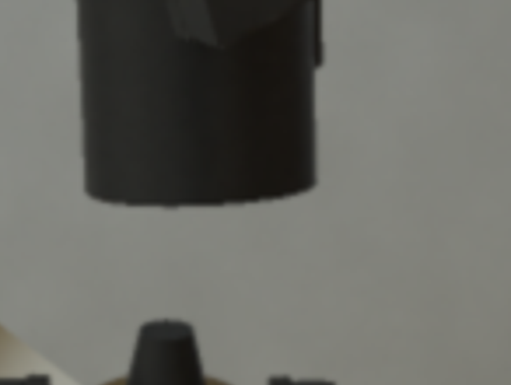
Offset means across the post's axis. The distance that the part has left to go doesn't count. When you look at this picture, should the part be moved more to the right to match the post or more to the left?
left
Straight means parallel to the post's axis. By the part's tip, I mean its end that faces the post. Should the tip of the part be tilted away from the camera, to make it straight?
Yes
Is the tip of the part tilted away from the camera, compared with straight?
No
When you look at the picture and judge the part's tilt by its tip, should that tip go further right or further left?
The tip should go further left.
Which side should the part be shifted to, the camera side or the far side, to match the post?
The camera side, 1.7 mm.
